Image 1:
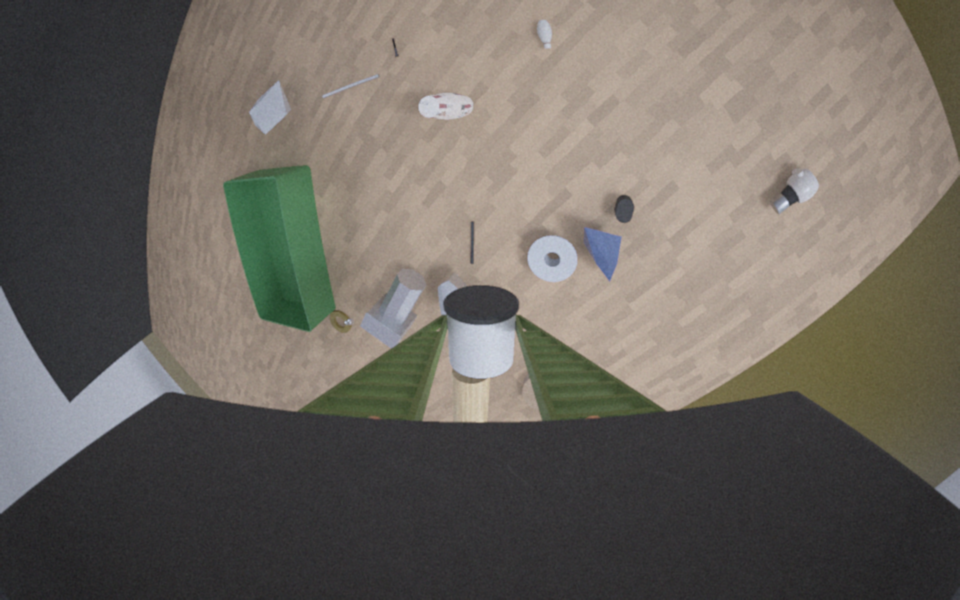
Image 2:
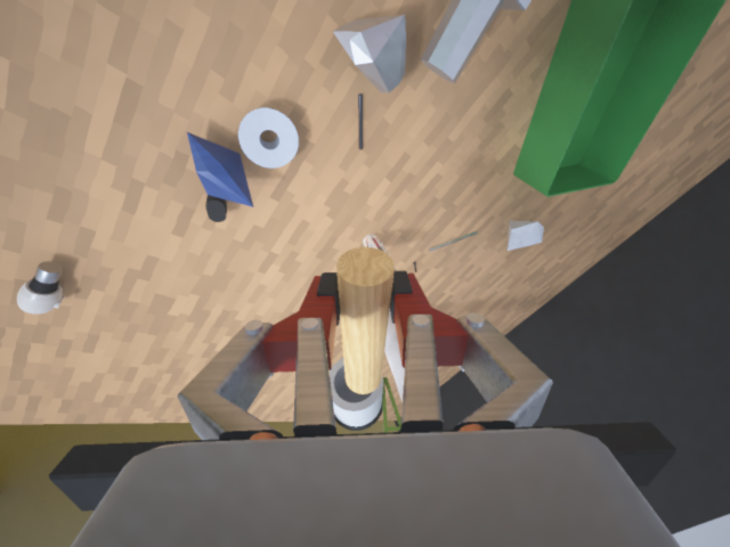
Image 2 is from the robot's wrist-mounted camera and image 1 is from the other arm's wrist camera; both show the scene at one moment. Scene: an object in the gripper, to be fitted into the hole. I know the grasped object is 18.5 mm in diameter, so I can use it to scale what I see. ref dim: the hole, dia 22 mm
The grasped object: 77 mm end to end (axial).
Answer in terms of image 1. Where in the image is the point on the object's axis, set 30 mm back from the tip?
(470, 413)
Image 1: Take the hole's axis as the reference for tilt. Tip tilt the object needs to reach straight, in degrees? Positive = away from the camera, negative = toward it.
+3°
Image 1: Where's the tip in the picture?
(471, 371)
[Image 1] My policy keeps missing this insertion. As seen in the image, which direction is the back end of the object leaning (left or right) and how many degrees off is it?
Left, 2 degrees
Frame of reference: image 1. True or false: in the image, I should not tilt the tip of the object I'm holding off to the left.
False
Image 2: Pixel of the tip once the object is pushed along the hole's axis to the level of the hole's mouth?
(363, 381)
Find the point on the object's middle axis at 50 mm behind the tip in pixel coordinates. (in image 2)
(364, 316)
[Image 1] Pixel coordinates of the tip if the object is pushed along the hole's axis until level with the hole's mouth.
(471, 358)
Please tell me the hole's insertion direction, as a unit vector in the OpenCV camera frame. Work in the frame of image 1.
[0.00, -0.90, -0.44]
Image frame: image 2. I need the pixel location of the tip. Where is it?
(363, 376)
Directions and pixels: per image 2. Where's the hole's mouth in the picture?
(354, 381)
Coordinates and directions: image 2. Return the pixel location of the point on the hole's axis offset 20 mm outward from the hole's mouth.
(352, 364)
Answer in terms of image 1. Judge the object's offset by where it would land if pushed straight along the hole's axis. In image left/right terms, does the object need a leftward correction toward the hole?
No
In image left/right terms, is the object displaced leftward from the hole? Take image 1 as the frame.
Yes
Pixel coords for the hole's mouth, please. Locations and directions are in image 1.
(481, 358)
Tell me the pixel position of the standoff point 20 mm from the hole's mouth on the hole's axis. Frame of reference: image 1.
(480, 390)
